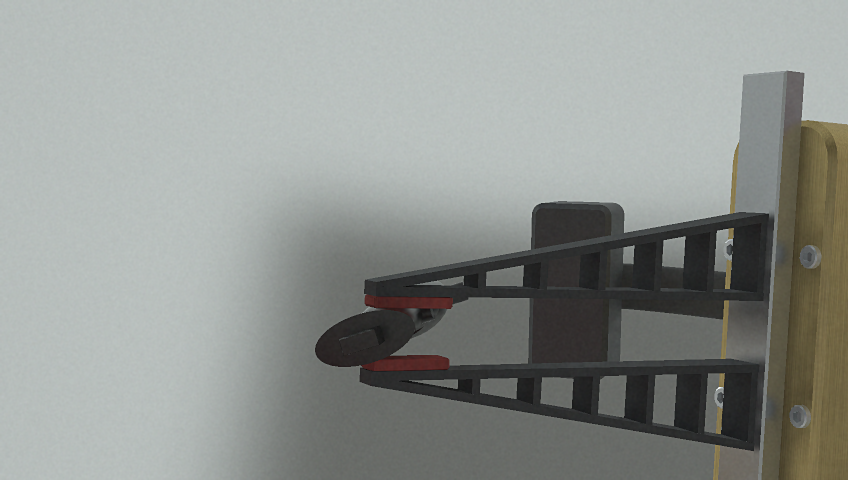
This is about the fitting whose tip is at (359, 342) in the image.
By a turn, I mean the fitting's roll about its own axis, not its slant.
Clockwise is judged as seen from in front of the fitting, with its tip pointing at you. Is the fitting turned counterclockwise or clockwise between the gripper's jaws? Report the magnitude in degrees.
Counterclockwise, 21°
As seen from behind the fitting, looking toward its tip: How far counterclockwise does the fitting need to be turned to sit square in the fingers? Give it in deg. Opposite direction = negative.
21
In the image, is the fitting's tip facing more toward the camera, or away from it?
Toward
